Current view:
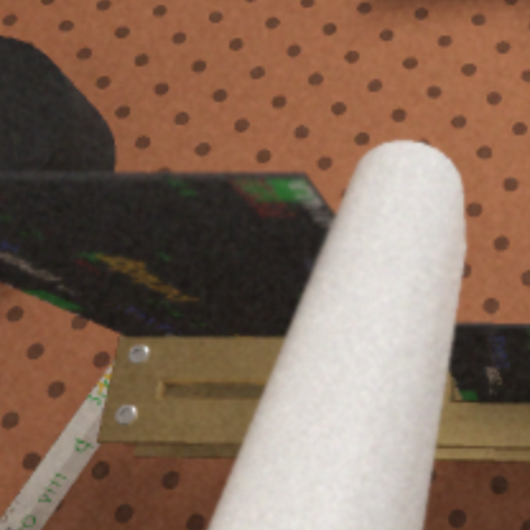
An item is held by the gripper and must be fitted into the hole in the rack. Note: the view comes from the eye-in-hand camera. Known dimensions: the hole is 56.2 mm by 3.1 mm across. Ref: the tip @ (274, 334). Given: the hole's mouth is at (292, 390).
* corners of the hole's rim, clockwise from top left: (161, 380), (425, 384), (424, 399), (159, 395)
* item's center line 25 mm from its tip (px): (230, 305)
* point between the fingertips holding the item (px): (143, 212)
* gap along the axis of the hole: 30.8 mm
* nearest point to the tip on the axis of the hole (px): (250, 353)
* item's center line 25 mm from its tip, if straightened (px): (232, 293)
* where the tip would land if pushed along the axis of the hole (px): (313, 373)
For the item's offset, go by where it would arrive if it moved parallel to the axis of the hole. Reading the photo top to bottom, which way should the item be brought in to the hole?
Toward the bottom
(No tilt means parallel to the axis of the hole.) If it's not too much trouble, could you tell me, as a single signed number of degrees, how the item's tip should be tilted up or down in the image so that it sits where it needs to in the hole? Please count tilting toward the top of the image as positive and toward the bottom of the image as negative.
-5°
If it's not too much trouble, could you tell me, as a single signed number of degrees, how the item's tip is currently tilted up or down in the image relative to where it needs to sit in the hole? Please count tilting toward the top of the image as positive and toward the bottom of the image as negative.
+5°
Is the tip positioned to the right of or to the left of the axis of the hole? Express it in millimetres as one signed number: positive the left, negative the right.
-3.9
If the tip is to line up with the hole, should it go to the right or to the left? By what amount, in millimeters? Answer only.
3.9 mm left
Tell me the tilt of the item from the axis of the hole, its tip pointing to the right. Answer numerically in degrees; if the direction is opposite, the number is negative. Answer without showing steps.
0
